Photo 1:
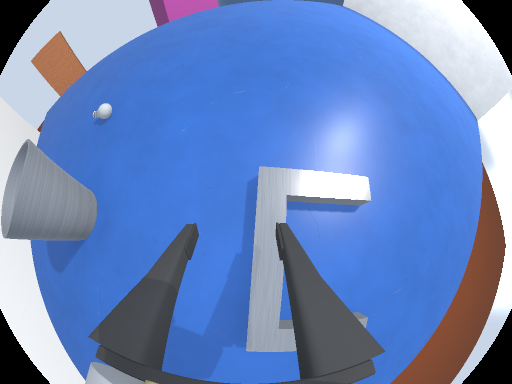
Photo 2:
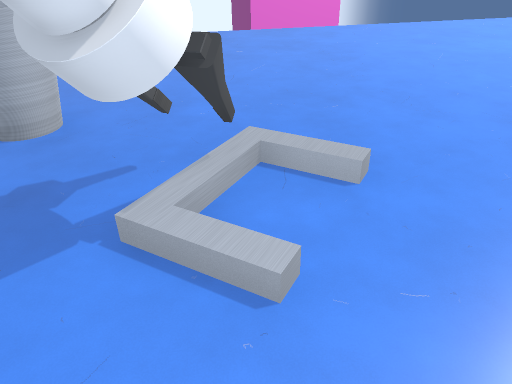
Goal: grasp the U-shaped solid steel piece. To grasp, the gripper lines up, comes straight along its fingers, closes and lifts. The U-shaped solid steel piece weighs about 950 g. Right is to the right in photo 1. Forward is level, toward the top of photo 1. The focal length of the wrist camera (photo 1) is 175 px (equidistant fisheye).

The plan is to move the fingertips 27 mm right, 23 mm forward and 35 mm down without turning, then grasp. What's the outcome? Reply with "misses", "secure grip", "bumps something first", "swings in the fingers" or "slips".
swings in the fingers

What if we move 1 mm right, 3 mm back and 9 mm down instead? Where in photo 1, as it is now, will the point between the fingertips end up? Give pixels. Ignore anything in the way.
(238, 236)
